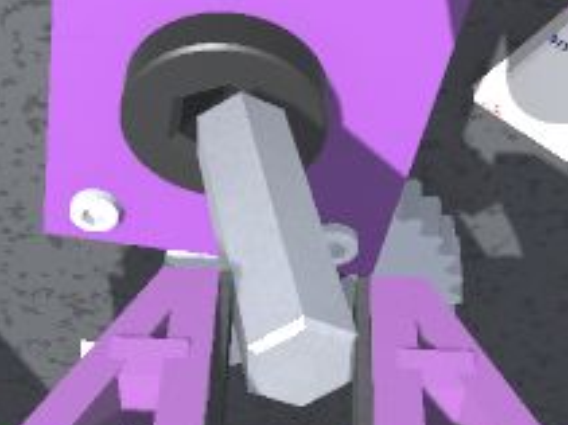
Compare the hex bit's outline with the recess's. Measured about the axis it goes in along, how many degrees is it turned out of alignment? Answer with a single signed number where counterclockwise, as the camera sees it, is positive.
+8.3 degrees
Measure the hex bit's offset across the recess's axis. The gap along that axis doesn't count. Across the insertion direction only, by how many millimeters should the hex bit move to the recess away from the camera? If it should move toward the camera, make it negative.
+3.2 mm
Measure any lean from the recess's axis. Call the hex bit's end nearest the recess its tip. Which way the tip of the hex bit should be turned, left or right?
It should be turned to the right.
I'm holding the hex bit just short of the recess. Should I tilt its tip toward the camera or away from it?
Toward the camera.
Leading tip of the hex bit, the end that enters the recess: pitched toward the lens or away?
Away
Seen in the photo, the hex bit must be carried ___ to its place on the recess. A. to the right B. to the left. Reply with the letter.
B
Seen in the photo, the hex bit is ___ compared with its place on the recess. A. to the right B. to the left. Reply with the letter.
A
